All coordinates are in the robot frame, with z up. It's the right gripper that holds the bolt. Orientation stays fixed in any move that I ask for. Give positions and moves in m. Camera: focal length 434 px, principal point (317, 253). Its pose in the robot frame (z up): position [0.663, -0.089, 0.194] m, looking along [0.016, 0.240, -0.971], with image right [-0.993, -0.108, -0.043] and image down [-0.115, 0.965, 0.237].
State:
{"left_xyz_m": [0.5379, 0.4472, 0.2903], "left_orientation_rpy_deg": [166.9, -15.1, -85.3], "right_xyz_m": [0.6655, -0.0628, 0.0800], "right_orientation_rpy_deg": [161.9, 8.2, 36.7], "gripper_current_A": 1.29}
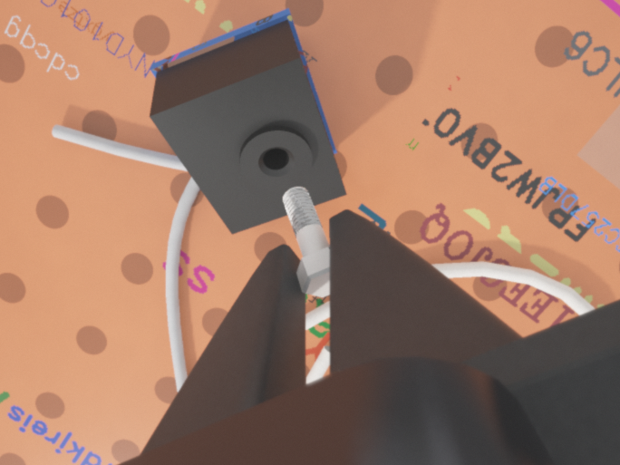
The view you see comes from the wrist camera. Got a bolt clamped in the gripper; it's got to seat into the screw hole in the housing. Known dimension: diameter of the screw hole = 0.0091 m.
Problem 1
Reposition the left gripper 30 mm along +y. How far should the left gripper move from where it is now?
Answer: [0.0000, 0.0300, 0.0000]

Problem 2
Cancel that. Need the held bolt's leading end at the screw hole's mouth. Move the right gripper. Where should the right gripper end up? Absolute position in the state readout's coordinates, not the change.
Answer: [0.6750, -0.0706, 0.0554]
